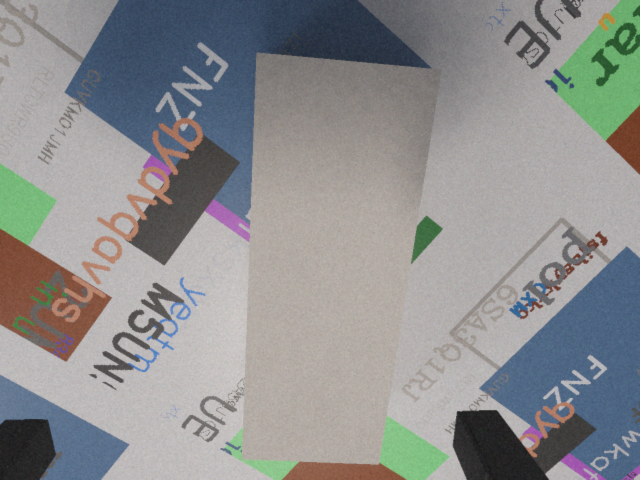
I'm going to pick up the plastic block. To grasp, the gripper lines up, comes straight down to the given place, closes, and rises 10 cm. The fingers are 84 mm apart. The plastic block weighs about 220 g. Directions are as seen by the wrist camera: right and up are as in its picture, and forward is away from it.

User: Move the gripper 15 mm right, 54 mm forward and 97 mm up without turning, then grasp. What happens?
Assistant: It's held firmly, and lifts cleanly.

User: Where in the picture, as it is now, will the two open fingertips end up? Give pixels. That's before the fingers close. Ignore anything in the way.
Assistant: (195, 67) and (449, 69)

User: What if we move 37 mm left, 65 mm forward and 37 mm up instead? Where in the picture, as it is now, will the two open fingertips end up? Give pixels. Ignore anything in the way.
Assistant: (58, 249) and (297, 247)

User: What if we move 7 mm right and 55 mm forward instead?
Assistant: (171, 363) and (424, 359)

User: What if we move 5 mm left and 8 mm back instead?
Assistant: (3, 454) and (441, 444)

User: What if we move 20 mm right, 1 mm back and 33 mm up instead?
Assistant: (149, 277) and (550, 273)

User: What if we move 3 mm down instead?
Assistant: (52, 452) and (454, 443)
